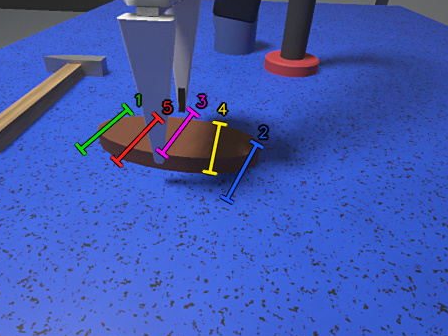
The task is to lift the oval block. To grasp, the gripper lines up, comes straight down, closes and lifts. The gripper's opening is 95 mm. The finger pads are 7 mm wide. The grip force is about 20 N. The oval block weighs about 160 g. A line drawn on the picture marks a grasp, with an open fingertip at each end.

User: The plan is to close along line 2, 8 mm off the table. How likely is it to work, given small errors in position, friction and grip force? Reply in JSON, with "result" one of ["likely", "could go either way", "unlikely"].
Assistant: {"result": "unlikely"}
